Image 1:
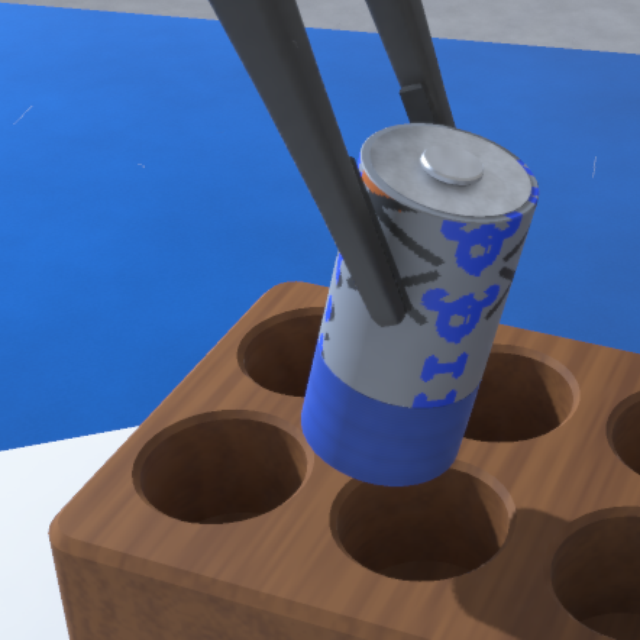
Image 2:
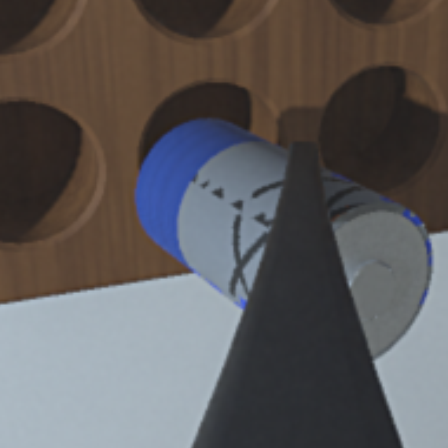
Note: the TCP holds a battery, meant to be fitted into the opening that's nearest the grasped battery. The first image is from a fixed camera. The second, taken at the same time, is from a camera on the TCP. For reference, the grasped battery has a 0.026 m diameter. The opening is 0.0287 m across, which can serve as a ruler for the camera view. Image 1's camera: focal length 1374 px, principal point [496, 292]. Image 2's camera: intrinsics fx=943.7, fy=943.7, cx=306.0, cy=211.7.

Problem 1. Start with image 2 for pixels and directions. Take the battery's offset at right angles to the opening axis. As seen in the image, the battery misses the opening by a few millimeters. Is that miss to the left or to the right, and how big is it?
To the left, 7.2 mm
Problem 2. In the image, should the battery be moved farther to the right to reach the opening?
Yes
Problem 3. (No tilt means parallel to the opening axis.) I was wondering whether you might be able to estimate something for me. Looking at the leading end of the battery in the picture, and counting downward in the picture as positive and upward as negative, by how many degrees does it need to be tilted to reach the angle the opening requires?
-2°
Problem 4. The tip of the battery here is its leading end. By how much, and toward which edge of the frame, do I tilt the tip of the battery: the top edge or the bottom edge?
2° toward the top edge
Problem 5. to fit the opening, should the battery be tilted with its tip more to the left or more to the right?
right
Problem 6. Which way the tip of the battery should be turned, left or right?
It should be turned to the right.
